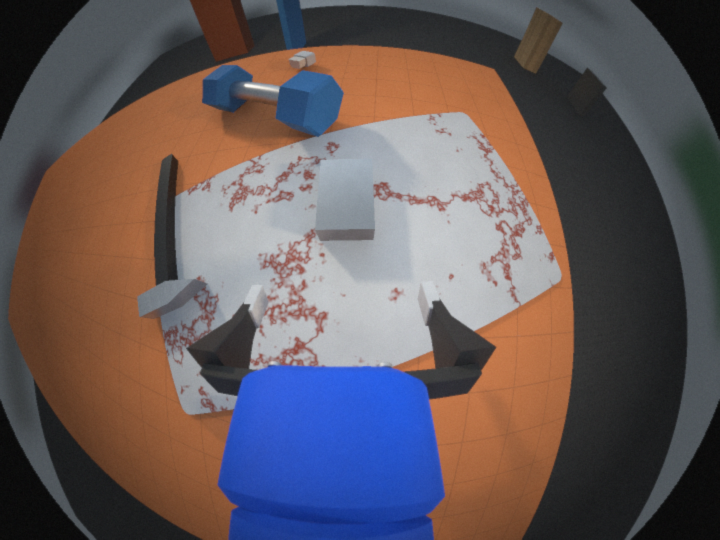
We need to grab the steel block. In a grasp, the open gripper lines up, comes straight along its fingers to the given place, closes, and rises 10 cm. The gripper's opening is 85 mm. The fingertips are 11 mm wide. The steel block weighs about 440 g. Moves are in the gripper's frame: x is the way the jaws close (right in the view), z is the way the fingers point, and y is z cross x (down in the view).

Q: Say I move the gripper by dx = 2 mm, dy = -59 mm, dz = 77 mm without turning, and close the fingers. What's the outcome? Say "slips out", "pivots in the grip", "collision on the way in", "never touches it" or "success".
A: never touches it

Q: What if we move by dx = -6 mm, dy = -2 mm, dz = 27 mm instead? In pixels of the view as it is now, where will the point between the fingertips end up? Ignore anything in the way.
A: (332, 261)

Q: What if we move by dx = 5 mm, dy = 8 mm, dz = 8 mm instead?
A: (350, 293)

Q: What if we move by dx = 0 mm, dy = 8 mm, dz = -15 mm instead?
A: (341, 324)

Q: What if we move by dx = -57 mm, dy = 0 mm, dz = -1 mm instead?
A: (243, 294)

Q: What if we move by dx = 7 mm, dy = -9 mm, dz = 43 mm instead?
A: (353, 239)

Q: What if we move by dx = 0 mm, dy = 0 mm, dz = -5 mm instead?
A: (340, 299)
